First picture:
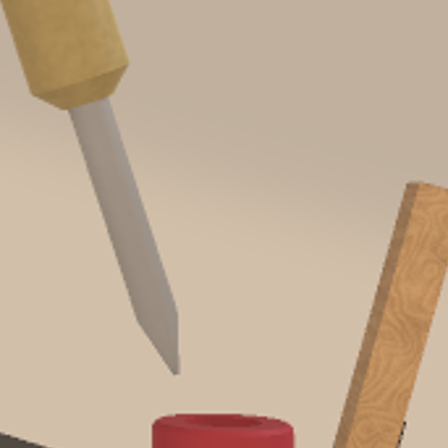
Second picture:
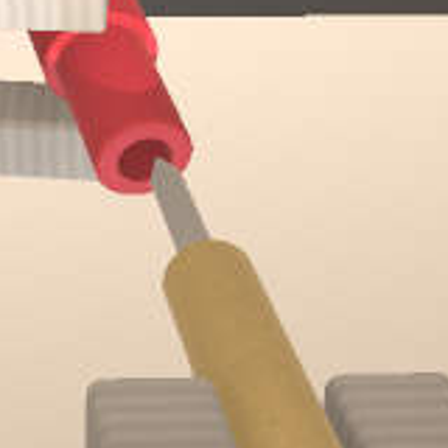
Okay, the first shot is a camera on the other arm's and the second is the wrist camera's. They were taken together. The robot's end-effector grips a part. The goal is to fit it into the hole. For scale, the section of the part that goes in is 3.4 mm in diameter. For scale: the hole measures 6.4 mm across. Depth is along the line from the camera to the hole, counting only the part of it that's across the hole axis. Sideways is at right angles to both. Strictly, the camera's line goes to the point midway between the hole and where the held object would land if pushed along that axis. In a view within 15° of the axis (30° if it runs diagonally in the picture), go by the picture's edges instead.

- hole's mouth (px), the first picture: [222, 421]
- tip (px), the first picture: [176, 374]
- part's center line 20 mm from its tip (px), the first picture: [101, 145]
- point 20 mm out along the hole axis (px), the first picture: [217, 179]
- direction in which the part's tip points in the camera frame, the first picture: [0.32, 0.95, 0.04]
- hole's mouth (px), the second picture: [144, 160]
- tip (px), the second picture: [157, 159]
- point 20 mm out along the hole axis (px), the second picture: [204, 295]
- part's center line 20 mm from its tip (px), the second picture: [195, 250]
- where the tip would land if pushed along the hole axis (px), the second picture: [147, 135]
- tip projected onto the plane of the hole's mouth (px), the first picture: [177, 421]

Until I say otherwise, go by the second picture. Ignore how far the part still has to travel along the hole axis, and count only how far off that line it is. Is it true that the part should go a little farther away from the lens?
Yes

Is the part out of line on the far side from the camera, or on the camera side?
On the camera side, 3.4 mm.

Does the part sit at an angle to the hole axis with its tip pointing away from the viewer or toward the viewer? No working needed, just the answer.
away

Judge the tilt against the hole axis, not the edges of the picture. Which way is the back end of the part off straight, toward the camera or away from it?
Toward the camera, by 20°.

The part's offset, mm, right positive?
1.3 mm

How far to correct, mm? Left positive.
1.3 mm

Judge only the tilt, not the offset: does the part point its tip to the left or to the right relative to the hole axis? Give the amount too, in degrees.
1° right

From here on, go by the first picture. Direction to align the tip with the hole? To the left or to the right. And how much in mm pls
3.6 mm right
